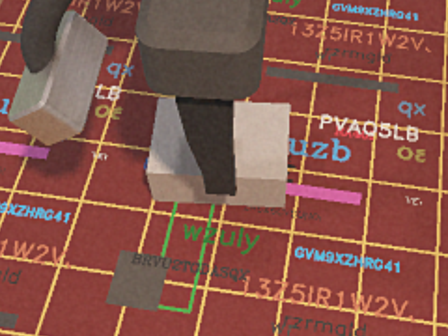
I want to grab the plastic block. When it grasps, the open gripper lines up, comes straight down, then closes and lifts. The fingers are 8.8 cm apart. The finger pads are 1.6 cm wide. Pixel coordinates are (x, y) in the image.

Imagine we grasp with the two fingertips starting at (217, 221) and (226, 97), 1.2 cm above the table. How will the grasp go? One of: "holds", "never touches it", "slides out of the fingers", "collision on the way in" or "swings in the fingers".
holds
